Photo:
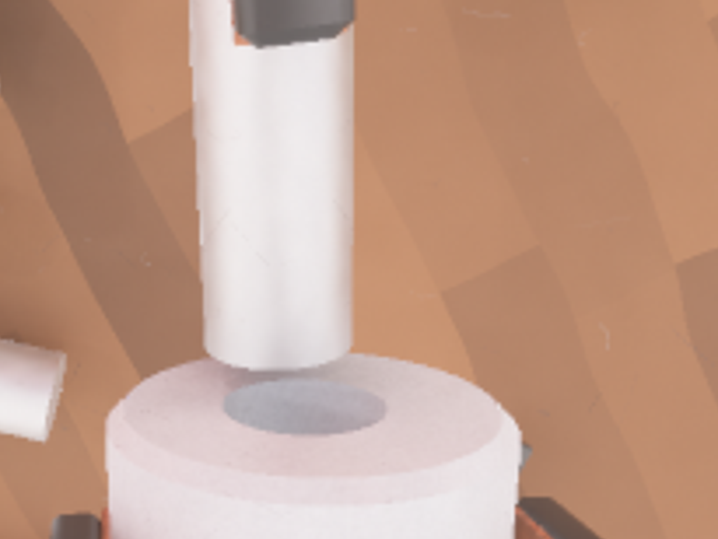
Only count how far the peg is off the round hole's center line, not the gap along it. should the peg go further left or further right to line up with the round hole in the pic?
further right
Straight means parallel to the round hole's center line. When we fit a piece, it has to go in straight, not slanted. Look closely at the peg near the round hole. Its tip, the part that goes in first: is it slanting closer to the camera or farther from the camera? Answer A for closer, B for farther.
B
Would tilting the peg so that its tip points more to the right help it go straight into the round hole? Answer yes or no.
no
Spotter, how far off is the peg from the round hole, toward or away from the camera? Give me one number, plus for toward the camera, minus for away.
-11.8 mm
